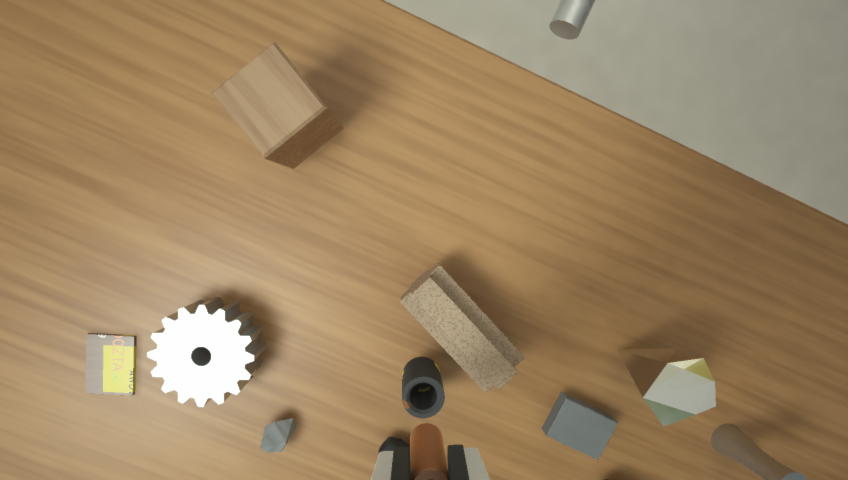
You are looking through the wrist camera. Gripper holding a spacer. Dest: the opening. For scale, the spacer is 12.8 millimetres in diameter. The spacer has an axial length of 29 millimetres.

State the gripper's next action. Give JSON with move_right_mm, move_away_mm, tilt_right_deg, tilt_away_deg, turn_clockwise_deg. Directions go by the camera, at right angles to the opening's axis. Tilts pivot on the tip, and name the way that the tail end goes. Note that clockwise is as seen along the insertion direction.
{"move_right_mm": 0.4, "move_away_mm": 0.0, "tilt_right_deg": 0, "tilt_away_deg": 0, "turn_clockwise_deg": 0}
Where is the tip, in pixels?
(426, 438)
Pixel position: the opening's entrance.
(423, 397)
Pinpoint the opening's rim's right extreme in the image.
(437, 396)
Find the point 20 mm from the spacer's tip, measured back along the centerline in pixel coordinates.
(428, 470)
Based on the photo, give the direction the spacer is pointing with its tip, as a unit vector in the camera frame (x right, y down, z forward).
[-0.04, -0.07, 1.00]
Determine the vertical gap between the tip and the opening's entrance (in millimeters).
36 mm
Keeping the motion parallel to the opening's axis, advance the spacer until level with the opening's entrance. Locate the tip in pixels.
(422, 397)
